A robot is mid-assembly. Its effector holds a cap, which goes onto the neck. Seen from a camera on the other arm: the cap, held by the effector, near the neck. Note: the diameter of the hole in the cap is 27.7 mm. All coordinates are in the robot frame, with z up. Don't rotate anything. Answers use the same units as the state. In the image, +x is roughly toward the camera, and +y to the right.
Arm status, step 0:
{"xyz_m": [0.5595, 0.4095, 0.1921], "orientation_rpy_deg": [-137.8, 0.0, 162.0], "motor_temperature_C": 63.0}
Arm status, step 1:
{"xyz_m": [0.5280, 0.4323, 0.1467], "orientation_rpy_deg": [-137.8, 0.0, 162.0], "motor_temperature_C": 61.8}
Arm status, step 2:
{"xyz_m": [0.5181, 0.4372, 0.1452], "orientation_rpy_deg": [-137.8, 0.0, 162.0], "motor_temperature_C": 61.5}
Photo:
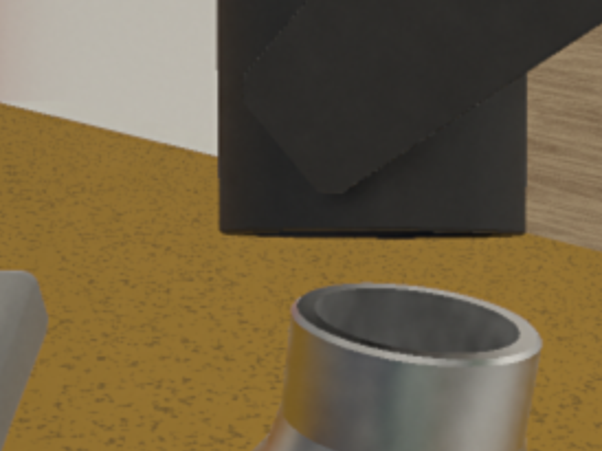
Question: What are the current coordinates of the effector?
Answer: [0.5181, 0.4372, 0.1452]

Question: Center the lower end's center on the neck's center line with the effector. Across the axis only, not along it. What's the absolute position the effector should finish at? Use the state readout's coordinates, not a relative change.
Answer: [0.5239, 0.4421, 0.1452]

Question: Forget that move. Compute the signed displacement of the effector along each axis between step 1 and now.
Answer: [-0.0099, 0.0049, -0.0015]

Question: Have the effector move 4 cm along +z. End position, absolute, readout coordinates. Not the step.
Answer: [0.5181, 0.4372, 0.1852]
